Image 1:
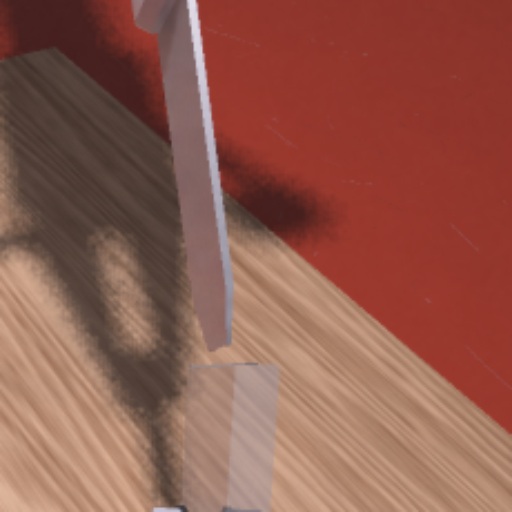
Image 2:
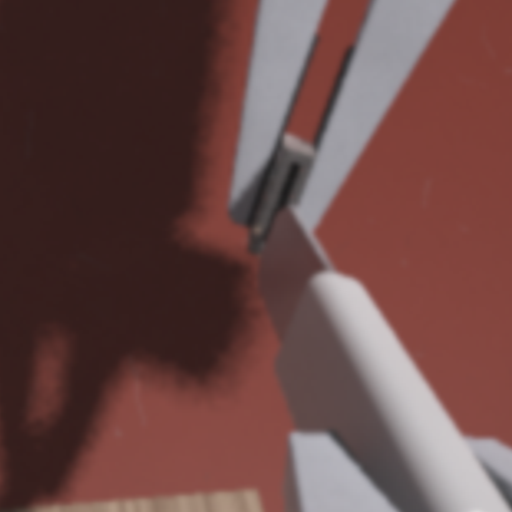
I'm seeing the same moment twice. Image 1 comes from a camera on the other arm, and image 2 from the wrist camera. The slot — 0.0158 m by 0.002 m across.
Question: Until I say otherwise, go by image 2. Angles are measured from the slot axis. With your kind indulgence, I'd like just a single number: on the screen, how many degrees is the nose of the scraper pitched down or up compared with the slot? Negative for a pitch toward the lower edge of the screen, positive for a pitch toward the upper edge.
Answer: +7°
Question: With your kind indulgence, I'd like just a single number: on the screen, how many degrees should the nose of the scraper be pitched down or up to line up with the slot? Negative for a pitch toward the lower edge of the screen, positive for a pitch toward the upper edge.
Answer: -7°
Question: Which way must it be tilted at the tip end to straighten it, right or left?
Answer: right
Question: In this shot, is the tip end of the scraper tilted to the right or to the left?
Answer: It's tilted to the left.
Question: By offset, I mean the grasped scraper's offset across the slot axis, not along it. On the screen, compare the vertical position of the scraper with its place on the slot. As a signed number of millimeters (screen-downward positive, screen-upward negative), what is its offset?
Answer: +4.9 mm
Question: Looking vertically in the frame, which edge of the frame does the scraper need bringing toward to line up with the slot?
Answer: The top edge
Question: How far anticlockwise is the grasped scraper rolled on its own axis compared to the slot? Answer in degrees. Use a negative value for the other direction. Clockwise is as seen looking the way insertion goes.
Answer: -1
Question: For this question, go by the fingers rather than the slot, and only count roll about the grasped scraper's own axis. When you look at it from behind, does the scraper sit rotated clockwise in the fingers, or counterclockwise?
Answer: clockwise
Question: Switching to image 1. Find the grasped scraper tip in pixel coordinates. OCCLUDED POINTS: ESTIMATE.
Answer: [219, 348]
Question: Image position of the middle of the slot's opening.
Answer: [230, 364]
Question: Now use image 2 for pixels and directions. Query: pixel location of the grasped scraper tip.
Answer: [270, 235]
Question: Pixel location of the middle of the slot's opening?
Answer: [281, 205]
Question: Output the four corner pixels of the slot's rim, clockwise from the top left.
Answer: [291, 161], [302, 164], [270, 249], [260, 245]
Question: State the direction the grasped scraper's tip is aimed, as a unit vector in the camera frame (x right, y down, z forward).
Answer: [0.07, -0.40, 0.92]
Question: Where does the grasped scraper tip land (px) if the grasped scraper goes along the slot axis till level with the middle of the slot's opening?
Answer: [269, 233]
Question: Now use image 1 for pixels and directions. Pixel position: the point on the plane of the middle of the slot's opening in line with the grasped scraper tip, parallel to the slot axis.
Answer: [218, 365]
